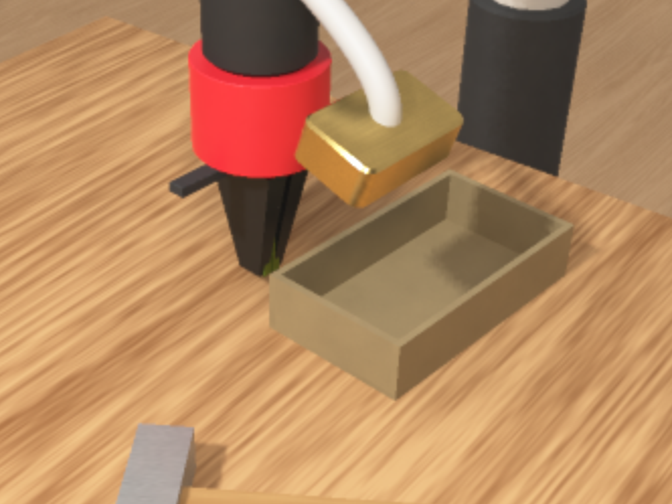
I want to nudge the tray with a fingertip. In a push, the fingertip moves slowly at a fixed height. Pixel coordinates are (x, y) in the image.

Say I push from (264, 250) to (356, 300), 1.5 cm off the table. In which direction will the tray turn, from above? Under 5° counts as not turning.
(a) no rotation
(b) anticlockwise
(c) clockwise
b
